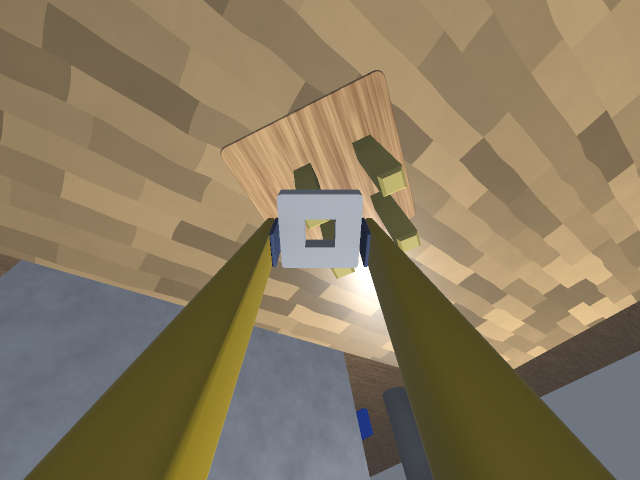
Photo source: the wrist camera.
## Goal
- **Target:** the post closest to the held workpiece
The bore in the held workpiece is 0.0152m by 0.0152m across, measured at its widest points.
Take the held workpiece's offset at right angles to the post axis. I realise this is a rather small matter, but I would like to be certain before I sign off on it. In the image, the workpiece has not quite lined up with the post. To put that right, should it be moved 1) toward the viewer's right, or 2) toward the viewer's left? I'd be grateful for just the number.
2
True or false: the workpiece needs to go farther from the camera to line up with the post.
False
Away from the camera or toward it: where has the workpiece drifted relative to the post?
Away from it
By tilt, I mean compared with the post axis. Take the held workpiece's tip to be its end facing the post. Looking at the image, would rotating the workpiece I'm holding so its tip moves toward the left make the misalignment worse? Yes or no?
No
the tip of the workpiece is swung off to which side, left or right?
right
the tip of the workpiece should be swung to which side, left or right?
left
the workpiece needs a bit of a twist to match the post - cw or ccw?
ccw
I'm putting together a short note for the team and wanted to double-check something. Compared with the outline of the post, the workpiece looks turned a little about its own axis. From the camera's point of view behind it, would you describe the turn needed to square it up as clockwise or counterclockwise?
Counterclockwise
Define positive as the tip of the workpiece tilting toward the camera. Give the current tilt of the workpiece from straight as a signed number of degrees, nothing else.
-11
